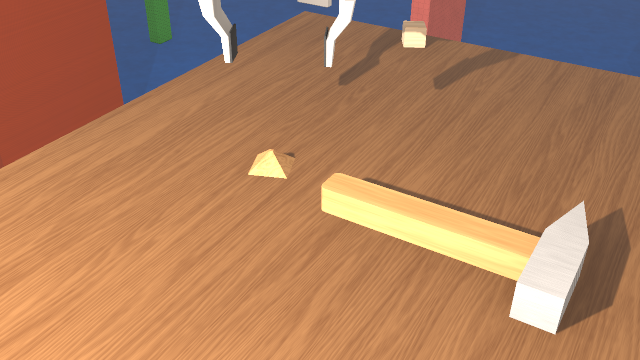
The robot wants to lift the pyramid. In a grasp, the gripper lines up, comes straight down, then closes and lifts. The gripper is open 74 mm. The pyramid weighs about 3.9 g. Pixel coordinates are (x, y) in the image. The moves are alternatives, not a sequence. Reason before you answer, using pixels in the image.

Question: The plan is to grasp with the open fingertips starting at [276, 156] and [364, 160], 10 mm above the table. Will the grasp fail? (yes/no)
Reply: Way in: a finger hits the pyramid at [273, 150].
Answer: yes

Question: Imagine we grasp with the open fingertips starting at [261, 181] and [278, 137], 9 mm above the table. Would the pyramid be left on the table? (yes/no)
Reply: Way in: clear.
The fingers overlap it by 6 mm from their tips.
They meet a corner or a slope.
That's too steep for friction to hold.
Answer: yes
